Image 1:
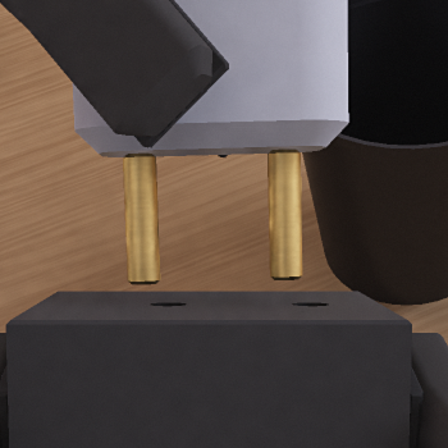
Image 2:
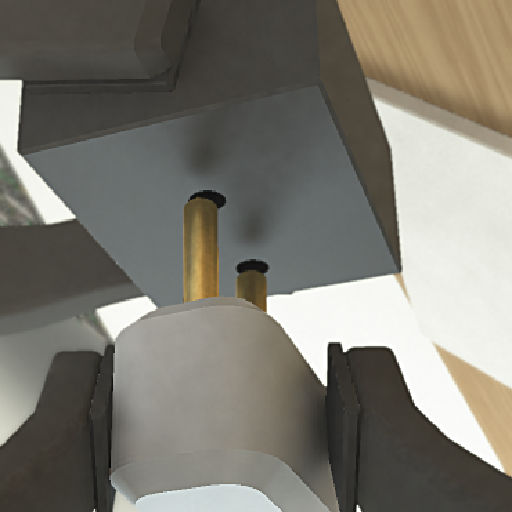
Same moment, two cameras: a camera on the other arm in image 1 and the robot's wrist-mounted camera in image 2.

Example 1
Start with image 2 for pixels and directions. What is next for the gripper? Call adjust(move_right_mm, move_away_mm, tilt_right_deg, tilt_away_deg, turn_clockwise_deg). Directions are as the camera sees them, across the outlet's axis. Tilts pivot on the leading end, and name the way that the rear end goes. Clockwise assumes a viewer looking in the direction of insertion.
adjust(0.5, 3.2, 0, 2, 2)
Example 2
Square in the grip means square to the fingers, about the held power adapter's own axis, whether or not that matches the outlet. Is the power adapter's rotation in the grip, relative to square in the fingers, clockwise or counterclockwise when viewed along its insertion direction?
Counterclockwise
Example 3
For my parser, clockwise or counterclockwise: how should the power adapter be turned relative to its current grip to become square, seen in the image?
clockwise
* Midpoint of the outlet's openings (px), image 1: (239, 304)
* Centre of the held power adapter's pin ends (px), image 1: (215, 281)
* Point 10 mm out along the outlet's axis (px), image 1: (239, 228)
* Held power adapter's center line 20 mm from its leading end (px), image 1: (211, 129)
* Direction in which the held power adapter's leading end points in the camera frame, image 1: [0.03, 0.99, 0.13]
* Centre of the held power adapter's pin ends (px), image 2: (227, 242)
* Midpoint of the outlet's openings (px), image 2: (231, 236)
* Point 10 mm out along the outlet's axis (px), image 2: (232, 299)
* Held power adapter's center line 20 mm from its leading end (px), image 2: (229, 375)
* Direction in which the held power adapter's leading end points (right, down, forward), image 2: [-0.01, -0.90, 0.44]
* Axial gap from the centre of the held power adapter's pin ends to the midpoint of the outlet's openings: 3 mm
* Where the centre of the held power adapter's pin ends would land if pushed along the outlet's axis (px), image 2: (226, 224)
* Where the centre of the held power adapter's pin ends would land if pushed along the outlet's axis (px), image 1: (215, 304)
